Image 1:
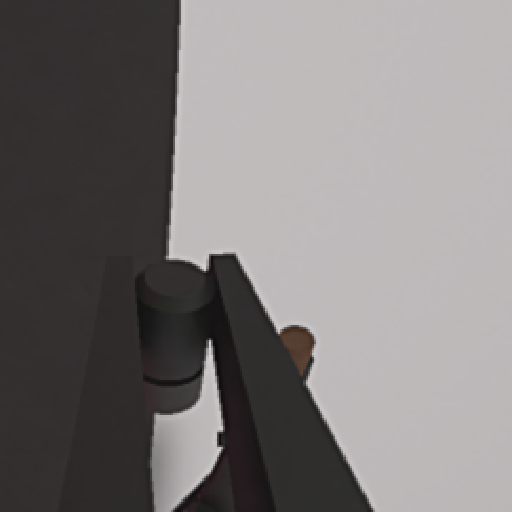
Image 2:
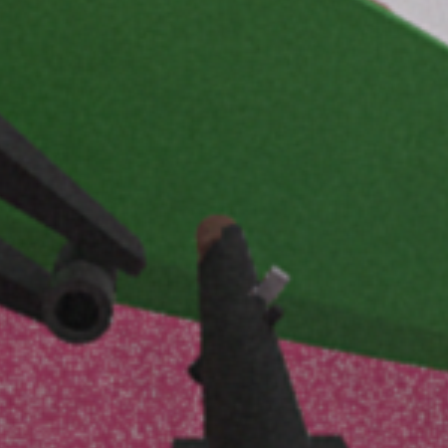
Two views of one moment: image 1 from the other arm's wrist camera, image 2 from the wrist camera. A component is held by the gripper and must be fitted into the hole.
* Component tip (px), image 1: (297, 338)
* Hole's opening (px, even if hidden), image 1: (165, 388)
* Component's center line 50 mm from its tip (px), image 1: (237, 479)
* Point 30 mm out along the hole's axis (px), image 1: (154, 487)
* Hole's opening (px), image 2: (77, 312)
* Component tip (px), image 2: (217, 233)
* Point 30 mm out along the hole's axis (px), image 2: (59, 397)
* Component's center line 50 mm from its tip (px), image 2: (247, 413)
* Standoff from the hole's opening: 0.5 mm
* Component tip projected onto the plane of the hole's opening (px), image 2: (217, 232)
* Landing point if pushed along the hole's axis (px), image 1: (298, 336)
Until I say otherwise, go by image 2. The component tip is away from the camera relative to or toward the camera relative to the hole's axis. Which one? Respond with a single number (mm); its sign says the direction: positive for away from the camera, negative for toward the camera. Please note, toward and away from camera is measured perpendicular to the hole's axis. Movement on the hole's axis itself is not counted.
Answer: -14.9
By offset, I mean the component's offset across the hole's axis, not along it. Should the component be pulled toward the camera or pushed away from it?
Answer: pushed
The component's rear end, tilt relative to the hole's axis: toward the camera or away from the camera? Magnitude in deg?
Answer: Away, 6.1 degrees
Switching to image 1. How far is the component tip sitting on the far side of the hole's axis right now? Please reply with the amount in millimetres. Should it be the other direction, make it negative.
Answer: 16.9
